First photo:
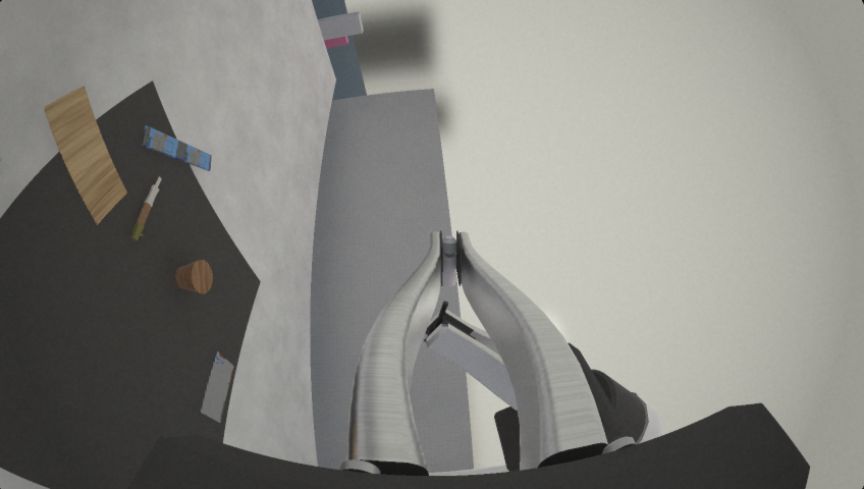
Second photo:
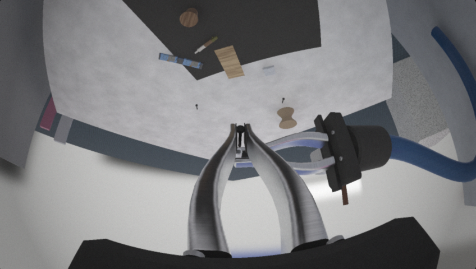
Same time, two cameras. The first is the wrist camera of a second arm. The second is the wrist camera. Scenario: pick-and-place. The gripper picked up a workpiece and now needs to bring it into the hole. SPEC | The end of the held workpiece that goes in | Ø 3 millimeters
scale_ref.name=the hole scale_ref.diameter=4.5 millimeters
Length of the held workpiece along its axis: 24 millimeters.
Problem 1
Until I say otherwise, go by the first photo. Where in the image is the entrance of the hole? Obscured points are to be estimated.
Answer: x=448, y=283

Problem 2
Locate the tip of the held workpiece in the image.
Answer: x=445, y=302

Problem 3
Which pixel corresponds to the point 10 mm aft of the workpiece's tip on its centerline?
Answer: x=440, y=318

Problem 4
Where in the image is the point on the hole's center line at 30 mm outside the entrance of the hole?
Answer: x=446, y=331

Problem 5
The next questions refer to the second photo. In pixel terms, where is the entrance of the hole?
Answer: x=238, y=151

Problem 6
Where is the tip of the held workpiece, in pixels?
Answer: x=239, y=146

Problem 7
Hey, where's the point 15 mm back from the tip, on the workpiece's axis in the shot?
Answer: x=240, y=135

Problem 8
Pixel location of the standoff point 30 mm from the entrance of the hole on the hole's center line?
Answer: x=240, y=137

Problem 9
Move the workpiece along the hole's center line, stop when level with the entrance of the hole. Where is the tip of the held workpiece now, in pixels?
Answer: x=238, y=150

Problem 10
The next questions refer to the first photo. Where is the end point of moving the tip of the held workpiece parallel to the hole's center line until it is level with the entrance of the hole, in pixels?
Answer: x=446, y=283

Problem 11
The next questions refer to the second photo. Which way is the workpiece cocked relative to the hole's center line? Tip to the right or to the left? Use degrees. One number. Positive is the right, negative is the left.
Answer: 3

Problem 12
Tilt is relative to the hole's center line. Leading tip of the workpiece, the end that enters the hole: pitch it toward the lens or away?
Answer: Away

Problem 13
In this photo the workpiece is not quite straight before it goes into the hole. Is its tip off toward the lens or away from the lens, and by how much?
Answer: Toward the lens, 15°

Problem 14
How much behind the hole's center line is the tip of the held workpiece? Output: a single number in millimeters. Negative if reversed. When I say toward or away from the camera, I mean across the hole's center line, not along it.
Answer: 1.0

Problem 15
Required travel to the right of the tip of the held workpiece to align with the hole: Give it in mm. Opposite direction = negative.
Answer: -0.2

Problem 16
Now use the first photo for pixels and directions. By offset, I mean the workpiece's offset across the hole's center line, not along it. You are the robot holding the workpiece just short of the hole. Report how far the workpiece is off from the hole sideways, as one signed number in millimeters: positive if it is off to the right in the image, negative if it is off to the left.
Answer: -1.0 mm

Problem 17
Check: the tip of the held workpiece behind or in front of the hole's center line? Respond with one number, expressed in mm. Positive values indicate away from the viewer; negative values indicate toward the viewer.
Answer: -0.4
